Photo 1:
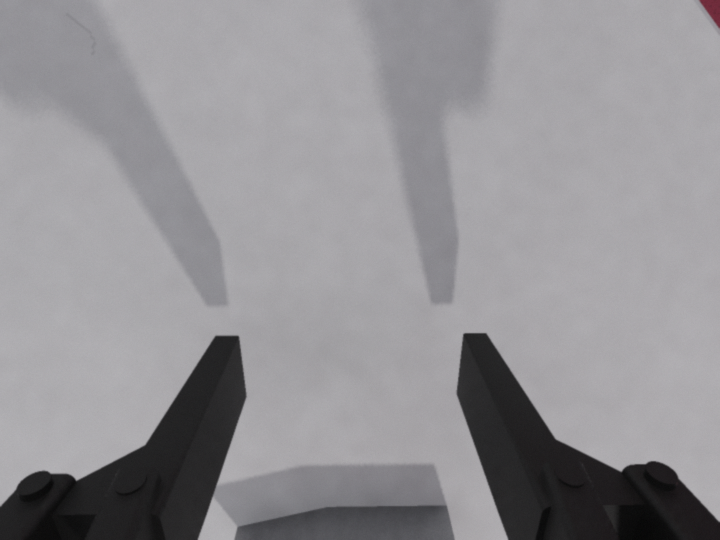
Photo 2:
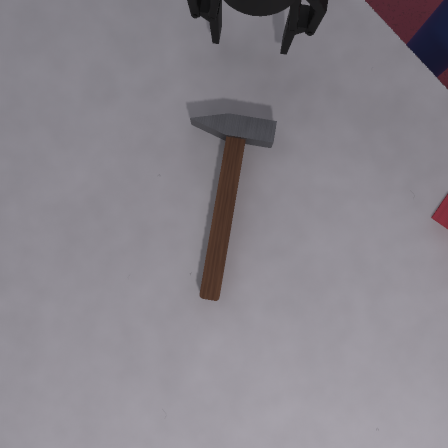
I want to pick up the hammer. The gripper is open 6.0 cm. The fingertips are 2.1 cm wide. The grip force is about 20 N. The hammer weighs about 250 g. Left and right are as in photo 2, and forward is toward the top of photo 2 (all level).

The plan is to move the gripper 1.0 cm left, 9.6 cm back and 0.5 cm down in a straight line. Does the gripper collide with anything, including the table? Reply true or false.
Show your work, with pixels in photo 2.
Path of the gripper's tip: (251, 38) to (240, 136)
Height above the table: 1.8 cm to 1.3 cm
After 6.8 cm, a finger hits the hammer at (274, 120).
Answer: true
